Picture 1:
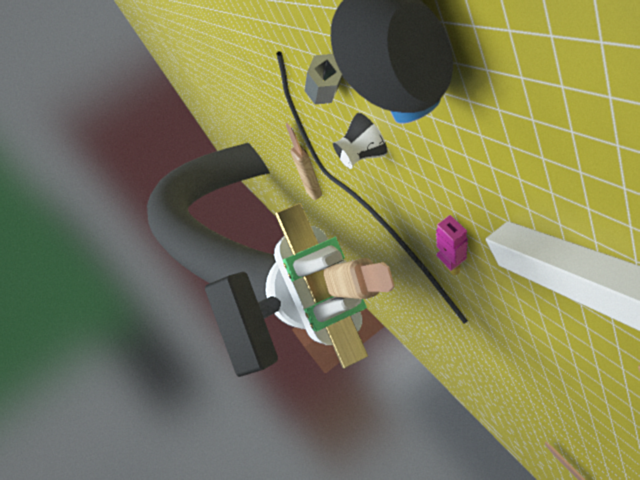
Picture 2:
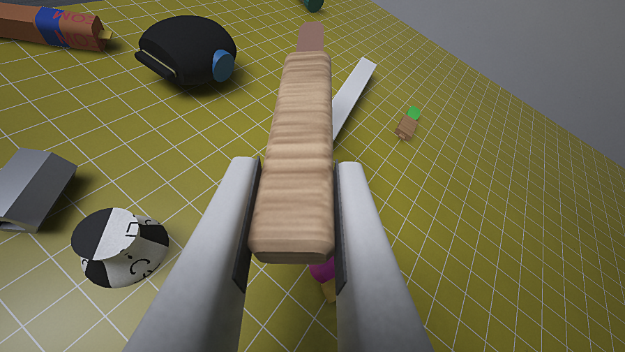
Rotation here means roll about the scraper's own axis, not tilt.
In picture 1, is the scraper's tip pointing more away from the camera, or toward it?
Toward
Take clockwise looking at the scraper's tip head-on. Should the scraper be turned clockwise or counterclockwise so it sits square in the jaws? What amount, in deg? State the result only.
7° counterclockwise
